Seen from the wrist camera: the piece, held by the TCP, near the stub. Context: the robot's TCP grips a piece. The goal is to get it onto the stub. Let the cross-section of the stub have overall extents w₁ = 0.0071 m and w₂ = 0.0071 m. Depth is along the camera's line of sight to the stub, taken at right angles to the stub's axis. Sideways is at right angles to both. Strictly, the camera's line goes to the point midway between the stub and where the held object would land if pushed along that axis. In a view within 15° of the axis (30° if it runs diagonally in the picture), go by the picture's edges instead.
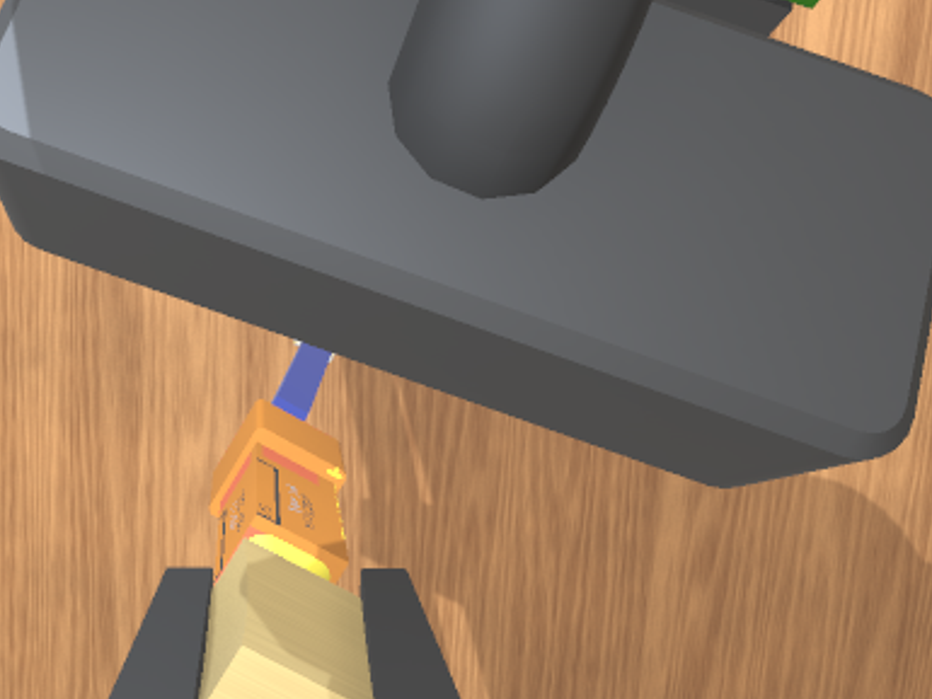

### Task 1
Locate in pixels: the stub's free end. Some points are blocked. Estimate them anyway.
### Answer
(284, 419)

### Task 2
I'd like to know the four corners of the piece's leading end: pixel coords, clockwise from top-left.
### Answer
(258, 396), (342, 442), (293, 521), (210, 476)

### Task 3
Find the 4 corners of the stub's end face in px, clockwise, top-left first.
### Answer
(276, 395), (308, 413), (291, 443), (260, 425)

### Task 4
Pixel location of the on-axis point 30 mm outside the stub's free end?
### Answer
(259, 477)

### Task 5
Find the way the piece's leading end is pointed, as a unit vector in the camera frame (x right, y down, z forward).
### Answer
[-0.04, -0.20, 0.98]

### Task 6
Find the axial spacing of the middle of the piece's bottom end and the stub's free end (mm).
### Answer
25

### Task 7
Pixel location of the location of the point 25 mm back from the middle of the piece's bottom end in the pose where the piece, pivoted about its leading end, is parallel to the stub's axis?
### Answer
(251, 518)

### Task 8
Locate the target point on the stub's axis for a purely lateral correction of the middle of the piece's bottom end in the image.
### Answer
(263, 467)

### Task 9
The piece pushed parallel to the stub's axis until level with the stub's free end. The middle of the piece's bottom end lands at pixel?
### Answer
(295, 412)

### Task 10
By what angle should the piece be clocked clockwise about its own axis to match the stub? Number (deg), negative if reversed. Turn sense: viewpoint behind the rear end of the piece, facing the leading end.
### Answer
-2

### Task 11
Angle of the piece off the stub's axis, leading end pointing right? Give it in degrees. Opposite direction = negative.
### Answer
-9

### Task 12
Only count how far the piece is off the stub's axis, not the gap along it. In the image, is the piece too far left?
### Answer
No

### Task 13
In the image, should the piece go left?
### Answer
Yes

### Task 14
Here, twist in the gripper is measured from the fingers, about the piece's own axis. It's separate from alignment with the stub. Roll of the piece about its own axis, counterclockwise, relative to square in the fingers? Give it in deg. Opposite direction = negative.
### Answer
-30

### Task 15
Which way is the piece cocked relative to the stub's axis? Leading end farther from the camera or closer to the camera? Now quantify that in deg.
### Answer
4° farther

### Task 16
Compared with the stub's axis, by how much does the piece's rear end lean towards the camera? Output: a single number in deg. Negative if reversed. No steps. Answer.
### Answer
4

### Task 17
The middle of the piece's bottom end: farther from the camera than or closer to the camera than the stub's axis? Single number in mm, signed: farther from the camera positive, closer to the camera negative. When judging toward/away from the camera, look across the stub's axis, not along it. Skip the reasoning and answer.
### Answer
-2

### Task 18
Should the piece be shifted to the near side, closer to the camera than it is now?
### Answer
No
